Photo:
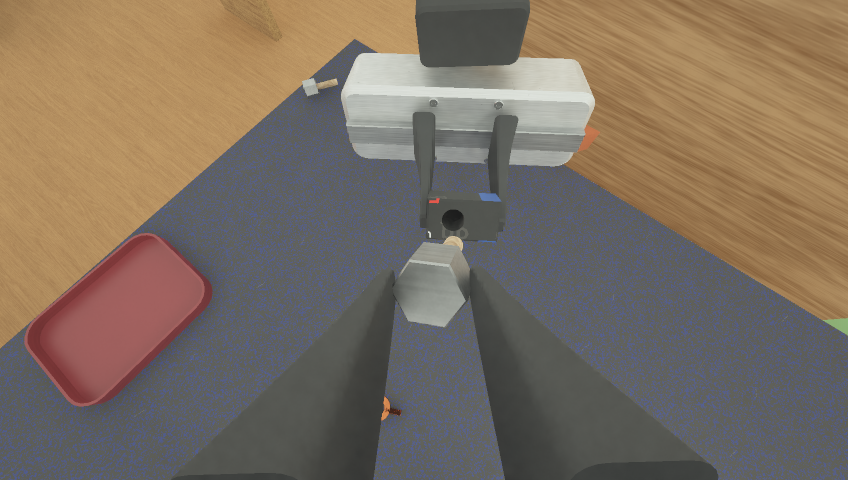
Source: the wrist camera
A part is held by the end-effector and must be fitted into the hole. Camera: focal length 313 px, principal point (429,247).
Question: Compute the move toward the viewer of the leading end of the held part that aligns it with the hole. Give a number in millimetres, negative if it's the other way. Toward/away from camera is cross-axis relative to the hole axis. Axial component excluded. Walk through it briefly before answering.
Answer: Tip at (453,245), hole at (453,220)
Gap along the axis ≈ 18.2 mm
Pushed straight in, it lands at (452,230)
Its miss has a component of 10.6 px away from the viewer
Scale that way ≈ 2.22 px/mm
Offset = 10.6 / 2.22 = 4.8 mm
Final answer: 4.8
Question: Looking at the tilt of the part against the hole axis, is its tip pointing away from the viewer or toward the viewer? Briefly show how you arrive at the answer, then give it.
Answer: Tip at (453,245)
30 mm back along its center line: (437,276)
If it were straight, that would be at (455,280)
The difference has a component of 3.9 px toward the viewer
At about 3.1 px/mm, that's 3.9 / 3.1 = 1.3 mm
Its back end leans asin(1.3 / 30) = 2° that way, so its tip points away from the viewer
Final answer: Away
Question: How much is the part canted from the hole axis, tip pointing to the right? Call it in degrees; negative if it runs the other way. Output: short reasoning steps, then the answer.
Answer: Tip at (453,245)
30 mm back along its center line: (437,276)
If it were straight, that would be at (455,280)
The difference has a component of 17.6 px to the left
At about 3.43 px/mm, that's 17.6 / 3.43 = 5.1 mm
Its back end leans asin(5.1 / 30) = 10° that way, so its tip points to the right
Final answer: 10
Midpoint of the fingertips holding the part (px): (432,281)
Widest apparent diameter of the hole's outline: 23 px
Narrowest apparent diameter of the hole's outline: 22 px
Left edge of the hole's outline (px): (441,220)
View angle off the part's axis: 20°
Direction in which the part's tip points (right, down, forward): [0.23, -0.31, 0.92]
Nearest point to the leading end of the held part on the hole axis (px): (453,233)
